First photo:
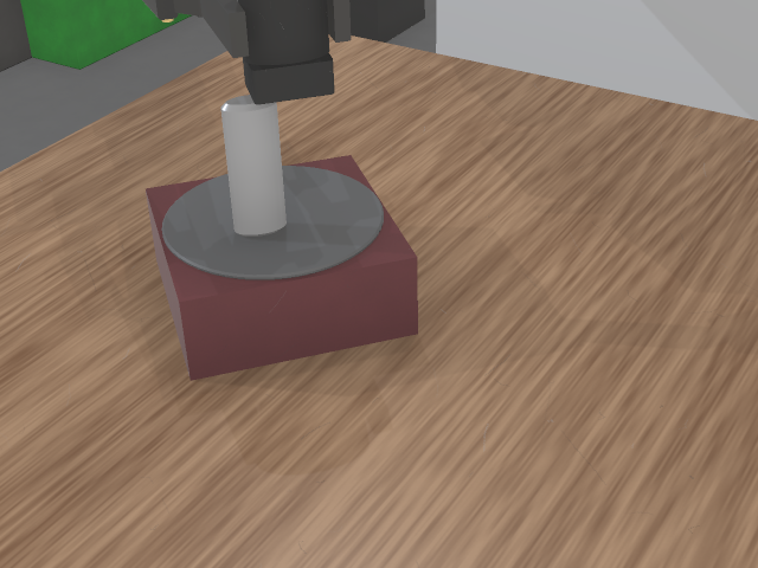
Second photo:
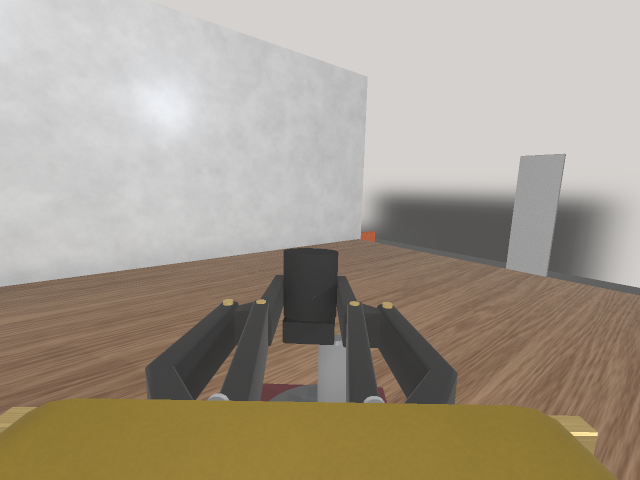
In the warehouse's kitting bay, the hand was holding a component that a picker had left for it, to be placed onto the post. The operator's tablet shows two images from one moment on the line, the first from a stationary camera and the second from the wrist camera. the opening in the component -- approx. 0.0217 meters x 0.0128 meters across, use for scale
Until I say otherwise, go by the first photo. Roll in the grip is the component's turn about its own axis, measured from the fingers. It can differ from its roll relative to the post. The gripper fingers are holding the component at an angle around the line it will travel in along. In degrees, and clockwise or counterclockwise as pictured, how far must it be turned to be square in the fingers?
3 degrees, counterclockwise
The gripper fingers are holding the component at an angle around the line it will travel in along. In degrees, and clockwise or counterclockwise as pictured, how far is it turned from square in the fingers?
3 degrees, clockwise
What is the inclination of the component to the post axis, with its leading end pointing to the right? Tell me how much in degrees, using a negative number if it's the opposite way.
0
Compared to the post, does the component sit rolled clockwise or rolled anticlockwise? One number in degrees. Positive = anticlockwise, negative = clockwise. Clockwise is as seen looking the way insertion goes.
-1
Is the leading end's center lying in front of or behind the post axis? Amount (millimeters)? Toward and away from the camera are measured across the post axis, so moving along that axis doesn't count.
Behind, 4 mm
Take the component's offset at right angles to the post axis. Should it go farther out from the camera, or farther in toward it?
Farther in toward the camera, 4 mm.
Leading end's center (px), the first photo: (289, 88)
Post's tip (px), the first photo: (248, 99)
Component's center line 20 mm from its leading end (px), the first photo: (285, 38)
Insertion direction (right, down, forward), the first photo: [0.03, 0.84, 0.55]
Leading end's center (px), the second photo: (309, 335)
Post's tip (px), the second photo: (335, 337)
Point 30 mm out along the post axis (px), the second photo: (337, 291)
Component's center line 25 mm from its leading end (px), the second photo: (310, 297)
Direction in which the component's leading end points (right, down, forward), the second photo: [-0.02, 0.98, 0.17]
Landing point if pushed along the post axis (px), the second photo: (309, 337)
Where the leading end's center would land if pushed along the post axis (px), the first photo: (289, 91)
